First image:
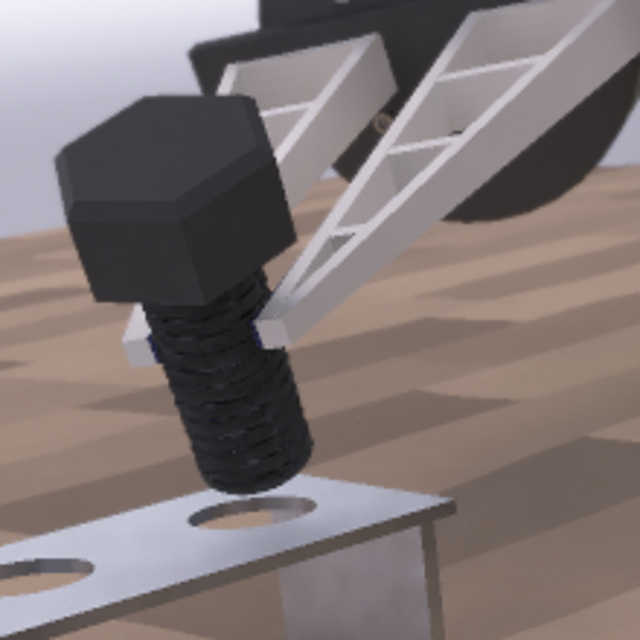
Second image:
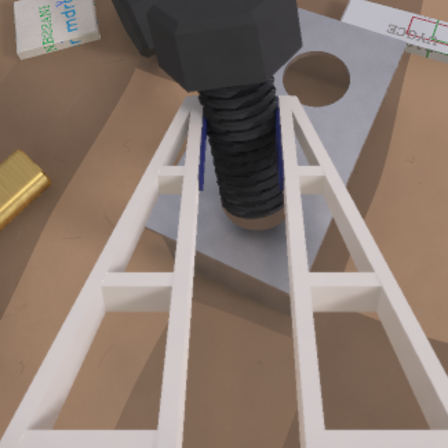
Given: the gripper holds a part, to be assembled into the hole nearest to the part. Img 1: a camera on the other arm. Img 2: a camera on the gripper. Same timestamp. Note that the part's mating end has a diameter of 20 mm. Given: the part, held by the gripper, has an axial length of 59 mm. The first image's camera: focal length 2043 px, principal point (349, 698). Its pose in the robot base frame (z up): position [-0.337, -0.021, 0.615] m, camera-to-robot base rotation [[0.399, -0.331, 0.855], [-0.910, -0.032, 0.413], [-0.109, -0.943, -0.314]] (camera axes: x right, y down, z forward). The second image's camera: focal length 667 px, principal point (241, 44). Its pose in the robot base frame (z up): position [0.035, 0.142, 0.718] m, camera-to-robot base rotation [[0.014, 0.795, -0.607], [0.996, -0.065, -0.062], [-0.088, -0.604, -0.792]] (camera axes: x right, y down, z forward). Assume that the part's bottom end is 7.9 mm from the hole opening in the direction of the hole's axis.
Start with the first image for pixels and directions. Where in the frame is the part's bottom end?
(256, 458)
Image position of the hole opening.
(252, 512)
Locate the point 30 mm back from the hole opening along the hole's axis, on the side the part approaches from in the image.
(228, 329)
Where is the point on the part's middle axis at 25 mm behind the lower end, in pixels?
(218, 336)
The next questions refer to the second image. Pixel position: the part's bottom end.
(257, 196)
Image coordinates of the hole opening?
(257, 194)
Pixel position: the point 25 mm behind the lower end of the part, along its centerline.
(242, 118)
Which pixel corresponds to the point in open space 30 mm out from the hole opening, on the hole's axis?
(249, 142)
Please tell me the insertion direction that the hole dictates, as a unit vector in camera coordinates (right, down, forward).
[0.09, 0.60, 0.79]
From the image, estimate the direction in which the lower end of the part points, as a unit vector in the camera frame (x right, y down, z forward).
[0.17, 0.89, 0.42]
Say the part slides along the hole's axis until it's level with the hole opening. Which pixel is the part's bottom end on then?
(259, 208)
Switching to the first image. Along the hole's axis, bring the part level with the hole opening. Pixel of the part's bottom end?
(262, 505)
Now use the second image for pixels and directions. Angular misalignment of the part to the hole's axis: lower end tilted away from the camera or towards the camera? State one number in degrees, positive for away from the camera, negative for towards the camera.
-27.9
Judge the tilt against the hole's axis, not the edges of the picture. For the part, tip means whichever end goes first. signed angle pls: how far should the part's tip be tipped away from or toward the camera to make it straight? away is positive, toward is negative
+27.9°
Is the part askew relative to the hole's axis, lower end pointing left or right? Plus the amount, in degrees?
1.4° right
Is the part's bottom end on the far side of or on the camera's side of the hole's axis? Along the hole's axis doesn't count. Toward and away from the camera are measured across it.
Camera's side
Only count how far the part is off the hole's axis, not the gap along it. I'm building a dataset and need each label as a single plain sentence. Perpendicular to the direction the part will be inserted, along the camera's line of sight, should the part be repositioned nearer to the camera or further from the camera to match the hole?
It should be repositioned further from the camera.
